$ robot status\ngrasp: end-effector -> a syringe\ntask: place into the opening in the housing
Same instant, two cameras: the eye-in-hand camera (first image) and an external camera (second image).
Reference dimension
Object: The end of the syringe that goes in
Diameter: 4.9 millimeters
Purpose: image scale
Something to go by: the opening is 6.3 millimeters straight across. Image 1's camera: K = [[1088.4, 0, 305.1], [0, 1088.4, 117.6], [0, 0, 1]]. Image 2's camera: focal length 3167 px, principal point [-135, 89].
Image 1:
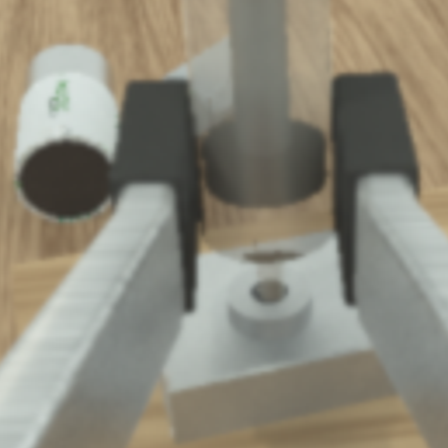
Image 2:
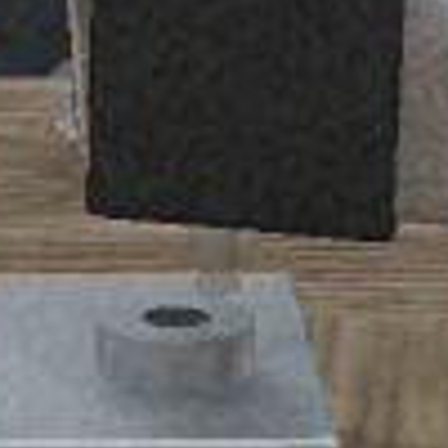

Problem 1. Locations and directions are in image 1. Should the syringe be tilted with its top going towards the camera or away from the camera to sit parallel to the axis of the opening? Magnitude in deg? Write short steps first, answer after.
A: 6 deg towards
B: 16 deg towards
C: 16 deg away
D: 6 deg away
If it were straight, the syringe would be seen about 50° from end-on
It's seen about 56° from end-on
Its top leans 56 - 50 = 6° away from the camera, so its lower end points towards the camera
Answer: A
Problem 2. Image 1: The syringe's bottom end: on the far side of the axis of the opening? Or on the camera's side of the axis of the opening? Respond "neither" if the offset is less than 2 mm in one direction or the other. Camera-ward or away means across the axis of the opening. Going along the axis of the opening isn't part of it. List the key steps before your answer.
Image 1: lower end at [272, 294], opening at [269, 291]
Image 2: lower end at [219, 290], opening at [175, 317]
Let g be the gap along the axis, d the offset away from image 1's camera, and s the offset to the right in image 1
s ≈ 0.5 mm
In image 1 it looks -0.5 mm out along the axis: 0.77 g + 0.64 d = -0.5
In image 2 it looks 3.8 mm across the axis (right is positive): -0.98 d + 0.18 s = 3.8
Solving: g = 2.5 mm, d = -3.8 mm
Answer: camera's side
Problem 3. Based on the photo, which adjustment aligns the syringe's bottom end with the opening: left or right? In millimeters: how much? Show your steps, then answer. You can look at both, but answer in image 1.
Lower end at [272, 294], opening at [269, 291]
Gap along the axis ≈ 2.6 mm
Pushed straight in, it lands at [272, 306]
Its miss has a component of 2.8 px right
Scale that way ≈ 6.11 px/mm
Offset = 2.8 / 6.11 = 0.5 mm
Answer: left, 0.5 mm
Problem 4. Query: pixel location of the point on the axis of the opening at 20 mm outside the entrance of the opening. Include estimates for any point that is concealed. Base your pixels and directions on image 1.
[265, 191]
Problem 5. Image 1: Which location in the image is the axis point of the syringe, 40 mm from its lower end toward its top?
[259, 64]
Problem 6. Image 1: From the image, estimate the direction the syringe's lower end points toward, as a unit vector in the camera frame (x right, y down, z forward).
[0.03, 0.91, 0.42]
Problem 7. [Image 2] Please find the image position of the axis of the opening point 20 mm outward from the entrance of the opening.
[175, 96]
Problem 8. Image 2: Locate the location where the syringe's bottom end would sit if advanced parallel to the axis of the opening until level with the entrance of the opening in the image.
[219, 318]
